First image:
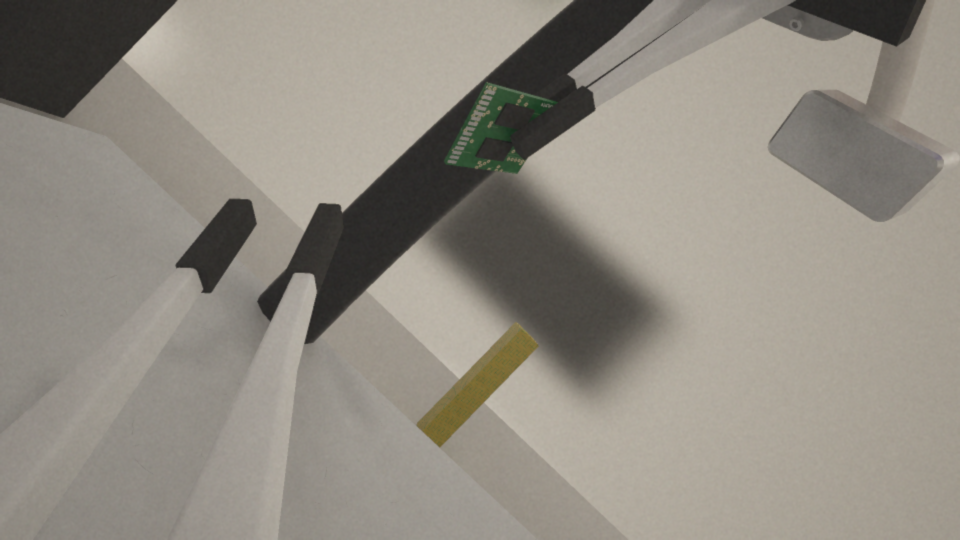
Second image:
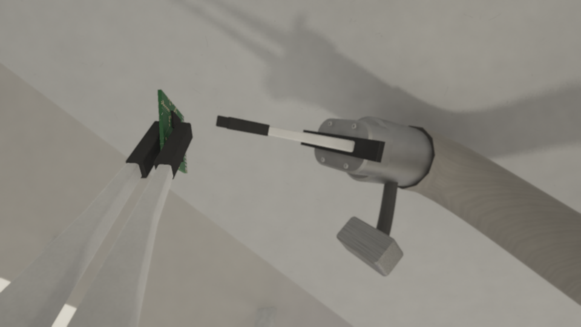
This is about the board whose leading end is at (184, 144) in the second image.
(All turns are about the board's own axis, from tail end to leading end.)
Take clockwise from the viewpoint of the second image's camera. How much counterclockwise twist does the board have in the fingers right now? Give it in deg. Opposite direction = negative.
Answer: 9

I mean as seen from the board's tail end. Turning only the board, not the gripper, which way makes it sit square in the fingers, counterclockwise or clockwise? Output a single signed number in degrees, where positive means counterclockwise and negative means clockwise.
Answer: -9

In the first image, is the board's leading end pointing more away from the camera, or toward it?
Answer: Toward
